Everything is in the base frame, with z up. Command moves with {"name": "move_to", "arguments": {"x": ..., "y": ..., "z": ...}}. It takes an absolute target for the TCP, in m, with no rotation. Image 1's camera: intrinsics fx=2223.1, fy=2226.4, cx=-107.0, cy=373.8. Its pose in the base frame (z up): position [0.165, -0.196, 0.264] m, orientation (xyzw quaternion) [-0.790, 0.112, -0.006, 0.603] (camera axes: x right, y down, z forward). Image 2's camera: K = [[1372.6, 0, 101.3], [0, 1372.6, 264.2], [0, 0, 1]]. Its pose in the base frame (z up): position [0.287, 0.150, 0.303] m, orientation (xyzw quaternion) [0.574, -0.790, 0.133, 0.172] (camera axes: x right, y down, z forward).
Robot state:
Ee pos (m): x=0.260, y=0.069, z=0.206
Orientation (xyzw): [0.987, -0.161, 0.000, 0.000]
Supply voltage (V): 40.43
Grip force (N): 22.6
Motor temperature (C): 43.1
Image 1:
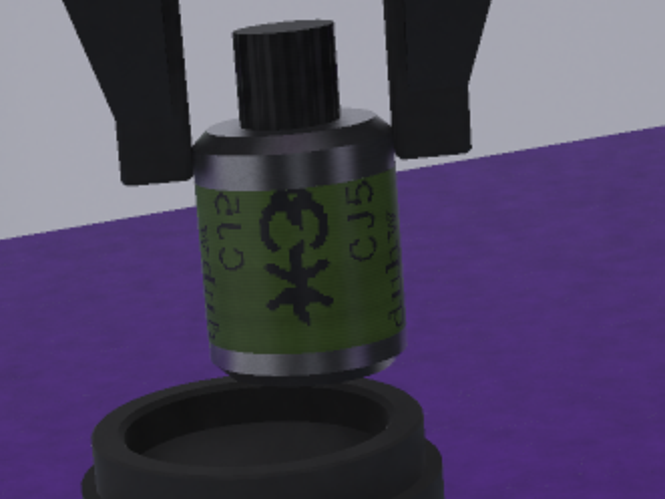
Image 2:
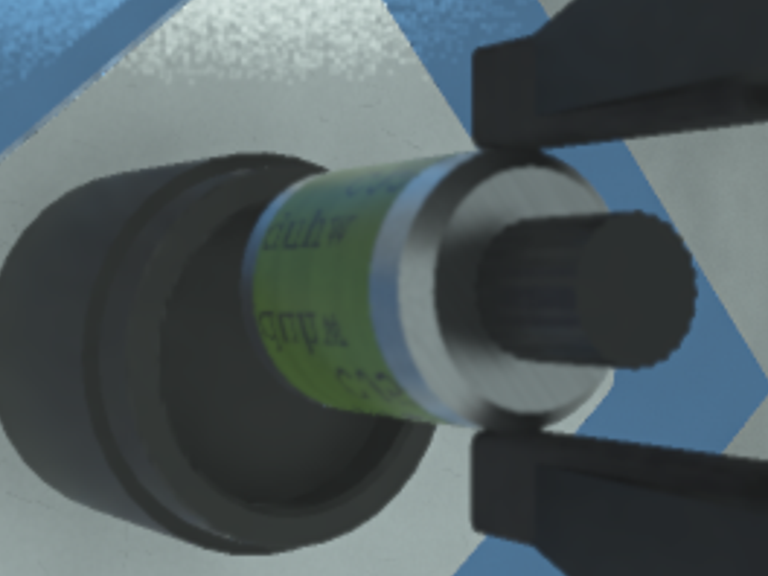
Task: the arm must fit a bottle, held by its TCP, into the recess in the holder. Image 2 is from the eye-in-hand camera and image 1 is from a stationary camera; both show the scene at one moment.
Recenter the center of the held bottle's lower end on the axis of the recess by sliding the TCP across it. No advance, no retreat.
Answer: {"name": "move_to", "arguments": {"x": 0.253, "y": 0.071, "z": 0.206}}
